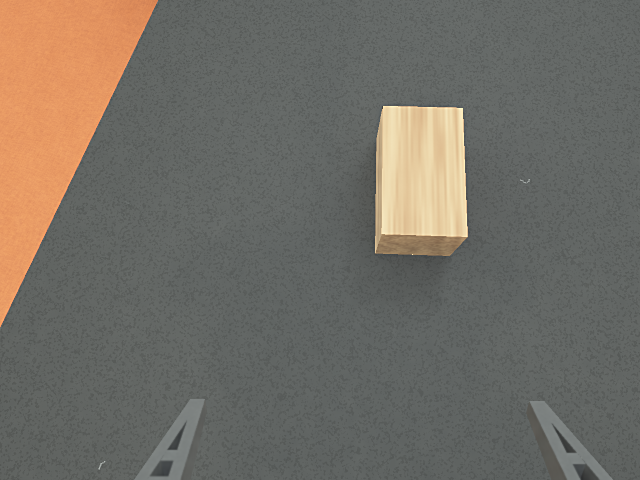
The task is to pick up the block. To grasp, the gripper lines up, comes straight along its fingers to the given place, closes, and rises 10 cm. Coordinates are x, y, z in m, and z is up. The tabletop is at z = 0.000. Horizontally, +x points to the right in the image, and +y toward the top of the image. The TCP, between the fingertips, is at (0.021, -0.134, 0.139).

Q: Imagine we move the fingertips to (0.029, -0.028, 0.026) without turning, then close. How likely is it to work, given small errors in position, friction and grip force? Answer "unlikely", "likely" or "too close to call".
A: unlikely

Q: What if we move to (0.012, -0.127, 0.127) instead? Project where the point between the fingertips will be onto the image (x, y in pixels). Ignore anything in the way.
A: (333, 380)
